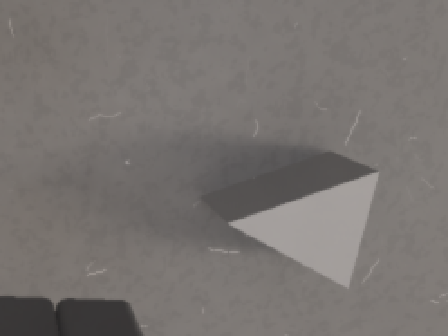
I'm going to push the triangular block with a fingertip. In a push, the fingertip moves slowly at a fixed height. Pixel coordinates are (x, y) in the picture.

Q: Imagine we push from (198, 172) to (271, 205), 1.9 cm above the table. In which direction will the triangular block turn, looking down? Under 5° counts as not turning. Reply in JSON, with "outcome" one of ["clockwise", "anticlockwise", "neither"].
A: {"outcome": "anticlockwise"}
